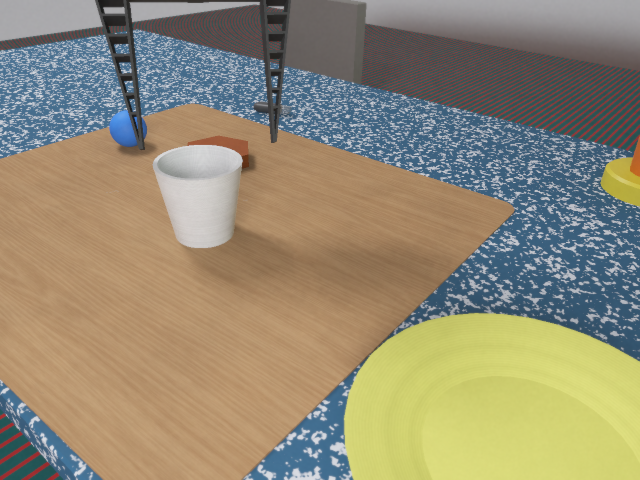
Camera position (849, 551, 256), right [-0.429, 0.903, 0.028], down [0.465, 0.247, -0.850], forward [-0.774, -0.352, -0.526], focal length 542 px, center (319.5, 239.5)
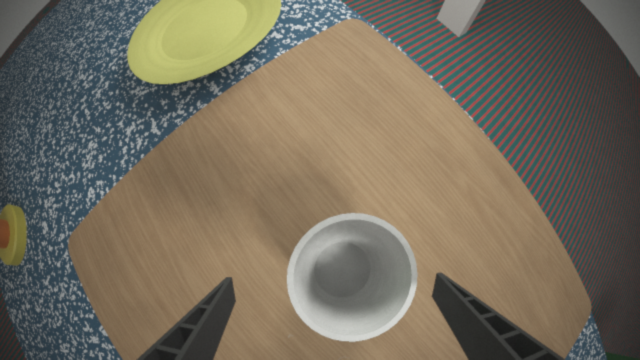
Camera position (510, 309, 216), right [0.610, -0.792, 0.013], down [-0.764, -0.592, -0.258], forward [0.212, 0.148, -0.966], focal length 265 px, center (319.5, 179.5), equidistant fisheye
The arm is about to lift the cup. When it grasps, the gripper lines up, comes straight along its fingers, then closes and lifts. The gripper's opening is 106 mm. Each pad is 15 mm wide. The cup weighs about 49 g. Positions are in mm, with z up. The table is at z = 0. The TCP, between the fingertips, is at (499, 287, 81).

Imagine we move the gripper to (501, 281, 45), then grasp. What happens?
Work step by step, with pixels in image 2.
Open fingertips: (260, 285) and (420, 281)
Their height above the table: 45 mm
Way in: clear.
The fingers overlap it by 31 mm from their tips.
Width at the pads: 69 mm
Once gripped, the pads press on it about 20° from head-on.
Weight: about 49 g
Center of mass: (346, 273)
The pads can hold that.
Answer: It's held firmly, and lifts cleanly.

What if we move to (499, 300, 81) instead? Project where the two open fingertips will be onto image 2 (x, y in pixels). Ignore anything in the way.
(216, 274) and (417, 273)

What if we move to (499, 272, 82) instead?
(256, 308) and (453, 298)

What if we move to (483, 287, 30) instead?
(242, 295) and (392, 294)

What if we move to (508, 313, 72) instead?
(215, 245) and (403, 245)
